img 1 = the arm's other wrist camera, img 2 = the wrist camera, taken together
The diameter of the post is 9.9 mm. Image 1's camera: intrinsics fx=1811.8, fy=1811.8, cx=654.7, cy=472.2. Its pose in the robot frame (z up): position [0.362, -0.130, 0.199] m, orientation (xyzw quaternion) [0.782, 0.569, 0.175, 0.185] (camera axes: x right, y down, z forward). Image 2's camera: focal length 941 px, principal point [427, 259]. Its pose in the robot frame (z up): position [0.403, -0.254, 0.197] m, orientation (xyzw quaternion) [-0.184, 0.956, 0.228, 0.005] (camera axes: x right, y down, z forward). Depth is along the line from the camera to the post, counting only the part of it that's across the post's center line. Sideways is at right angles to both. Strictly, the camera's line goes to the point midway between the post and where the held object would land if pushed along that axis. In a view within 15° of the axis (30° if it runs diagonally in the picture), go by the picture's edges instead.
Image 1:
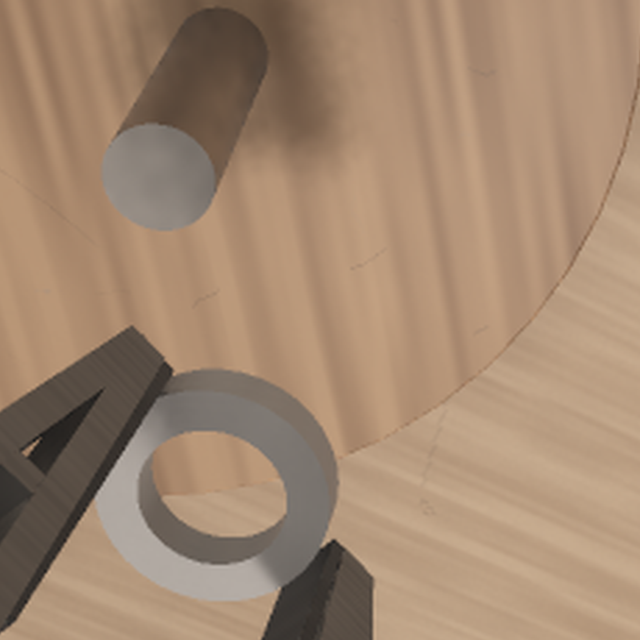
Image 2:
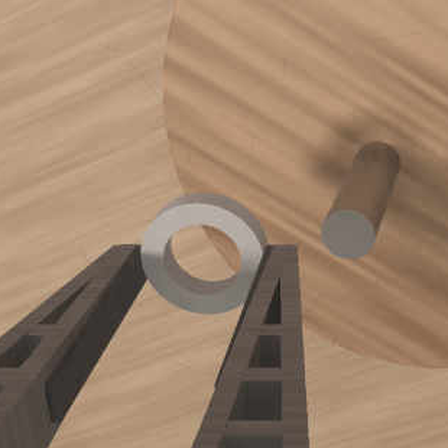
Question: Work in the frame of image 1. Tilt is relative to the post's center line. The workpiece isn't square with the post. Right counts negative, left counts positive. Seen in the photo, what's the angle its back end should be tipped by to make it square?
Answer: -5°
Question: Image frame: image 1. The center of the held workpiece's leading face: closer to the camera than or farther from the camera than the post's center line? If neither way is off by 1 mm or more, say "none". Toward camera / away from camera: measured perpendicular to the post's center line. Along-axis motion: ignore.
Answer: Farther
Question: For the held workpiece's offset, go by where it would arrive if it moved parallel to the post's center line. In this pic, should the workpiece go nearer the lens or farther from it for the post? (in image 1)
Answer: Nearer
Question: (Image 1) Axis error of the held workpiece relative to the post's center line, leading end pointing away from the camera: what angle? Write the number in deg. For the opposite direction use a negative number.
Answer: 2
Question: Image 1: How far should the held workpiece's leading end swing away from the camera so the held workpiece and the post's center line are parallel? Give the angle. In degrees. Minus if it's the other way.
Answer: -2
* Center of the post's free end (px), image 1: [158, 178]
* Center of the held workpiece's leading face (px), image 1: [225, 473]
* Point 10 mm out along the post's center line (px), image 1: [137, 219]
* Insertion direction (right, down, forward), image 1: [-0.06, -0.49, 0.87]
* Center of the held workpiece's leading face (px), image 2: [209, 247]
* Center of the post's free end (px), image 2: [348, 234]
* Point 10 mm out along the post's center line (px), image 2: [338, 258]
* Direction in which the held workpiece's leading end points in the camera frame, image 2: [0.00, -0.43, 0.90]
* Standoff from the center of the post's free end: 20.5 mm
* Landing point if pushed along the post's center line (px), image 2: [243, 199]
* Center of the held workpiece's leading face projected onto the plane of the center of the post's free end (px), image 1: [256, 366]
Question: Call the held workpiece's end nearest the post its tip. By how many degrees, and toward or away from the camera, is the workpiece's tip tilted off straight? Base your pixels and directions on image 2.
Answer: 3 degrees, away from the camera.
